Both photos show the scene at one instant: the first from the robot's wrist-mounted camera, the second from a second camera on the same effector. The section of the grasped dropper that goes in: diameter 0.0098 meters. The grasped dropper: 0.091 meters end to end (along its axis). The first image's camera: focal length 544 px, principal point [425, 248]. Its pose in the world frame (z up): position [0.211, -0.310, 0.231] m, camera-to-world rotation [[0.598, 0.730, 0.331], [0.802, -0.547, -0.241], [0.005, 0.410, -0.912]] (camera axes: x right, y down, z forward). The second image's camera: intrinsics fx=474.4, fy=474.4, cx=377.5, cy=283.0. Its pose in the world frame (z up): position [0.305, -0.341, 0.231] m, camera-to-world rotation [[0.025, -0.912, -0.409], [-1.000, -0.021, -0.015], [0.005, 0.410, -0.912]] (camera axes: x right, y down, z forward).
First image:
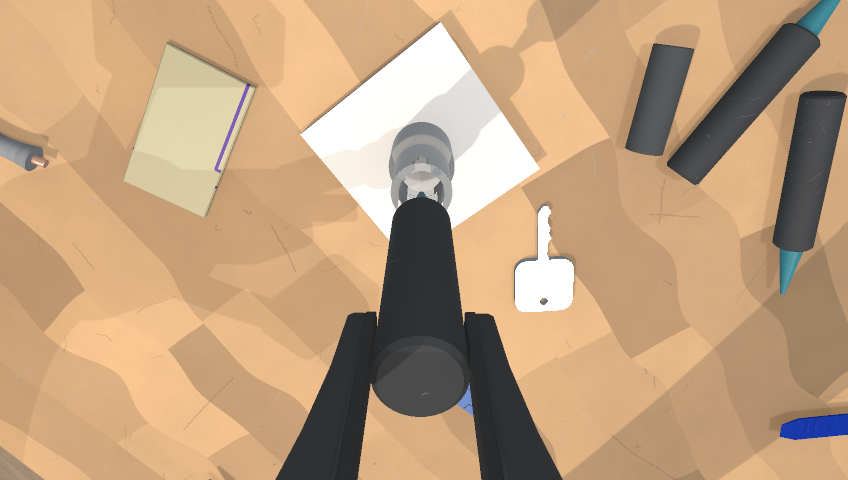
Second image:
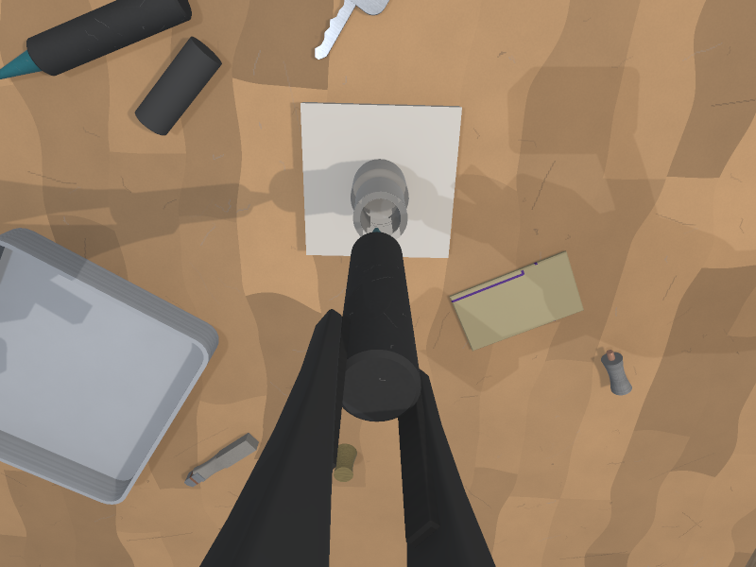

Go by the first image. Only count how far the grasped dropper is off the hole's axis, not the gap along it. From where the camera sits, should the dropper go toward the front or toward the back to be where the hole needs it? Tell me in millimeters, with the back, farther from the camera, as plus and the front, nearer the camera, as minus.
+2.3 mm
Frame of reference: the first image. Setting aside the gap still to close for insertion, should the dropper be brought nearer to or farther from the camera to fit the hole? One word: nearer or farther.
farther
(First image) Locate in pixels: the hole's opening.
[421, 193]
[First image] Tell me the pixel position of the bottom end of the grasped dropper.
[421, 194]
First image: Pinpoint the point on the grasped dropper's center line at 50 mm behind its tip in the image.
[421, 265]
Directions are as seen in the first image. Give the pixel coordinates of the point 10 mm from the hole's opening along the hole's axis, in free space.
[421, 203]
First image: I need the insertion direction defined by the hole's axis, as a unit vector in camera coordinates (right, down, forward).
[0.00, -0.41, 0.91]
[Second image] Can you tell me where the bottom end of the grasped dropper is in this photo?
[376, 230]
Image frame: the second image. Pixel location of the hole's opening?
[380, 218]
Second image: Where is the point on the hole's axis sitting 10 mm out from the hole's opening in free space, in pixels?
[380, 226]
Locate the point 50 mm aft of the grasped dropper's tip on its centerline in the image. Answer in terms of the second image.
[376, 290]
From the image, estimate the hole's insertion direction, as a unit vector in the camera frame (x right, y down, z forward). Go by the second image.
[0.00, -0.41, 0.91]
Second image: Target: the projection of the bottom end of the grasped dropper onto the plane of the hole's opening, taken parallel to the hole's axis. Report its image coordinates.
[376, 223]
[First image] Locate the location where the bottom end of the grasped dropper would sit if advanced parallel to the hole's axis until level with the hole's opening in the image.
[421, 186]
